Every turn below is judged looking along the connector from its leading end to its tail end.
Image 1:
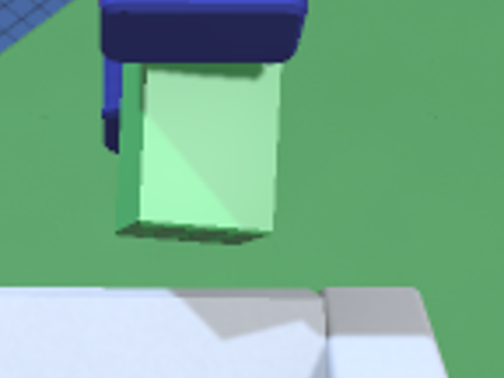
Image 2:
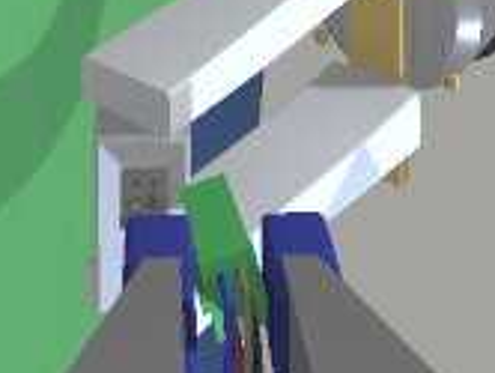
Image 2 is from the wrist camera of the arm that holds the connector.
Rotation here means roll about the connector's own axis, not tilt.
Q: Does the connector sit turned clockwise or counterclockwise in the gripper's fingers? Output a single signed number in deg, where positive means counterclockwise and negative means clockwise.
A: -14
